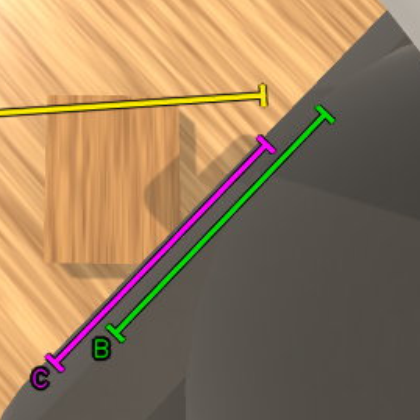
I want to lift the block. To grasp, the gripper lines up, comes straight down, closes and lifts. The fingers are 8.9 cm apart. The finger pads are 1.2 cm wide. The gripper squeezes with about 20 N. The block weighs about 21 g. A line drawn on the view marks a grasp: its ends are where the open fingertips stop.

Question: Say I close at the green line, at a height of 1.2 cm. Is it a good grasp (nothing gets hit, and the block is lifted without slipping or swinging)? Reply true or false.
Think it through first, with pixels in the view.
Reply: Open fingertips: [115, 333] and [325, 114]
Way in: clear.
The fingers overlap it by 0.8 cm from their tips.
They meet a corner or a slope.
That's too steep for friction to hold.
Answer: false
